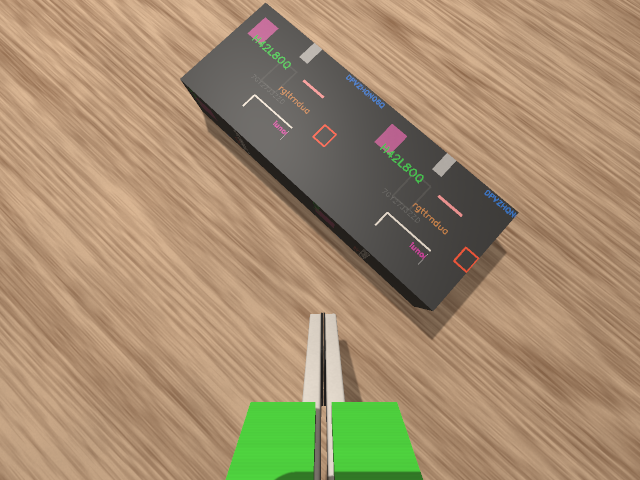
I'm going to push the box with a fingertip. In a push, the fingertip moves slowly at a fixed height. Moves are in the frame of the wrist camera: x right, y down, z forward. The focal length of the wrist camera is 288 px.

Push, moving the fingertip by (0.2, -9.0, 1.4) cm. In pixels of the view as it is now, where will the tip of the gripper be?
(328, 133)

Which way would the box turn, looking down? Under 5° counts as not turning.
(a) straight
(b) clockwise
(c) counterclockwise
a

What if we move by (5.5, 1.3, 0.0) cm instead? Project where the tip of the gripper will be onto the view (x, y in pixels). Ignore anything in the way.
(454, 366)

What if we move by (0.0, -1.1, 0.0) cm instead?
(323, 310)

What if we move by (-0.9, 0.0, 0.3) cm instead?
(302, 333)

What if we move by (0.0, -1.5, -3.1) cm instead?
(324, 320)

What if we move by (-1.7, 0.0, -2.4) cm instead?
(273, 360)
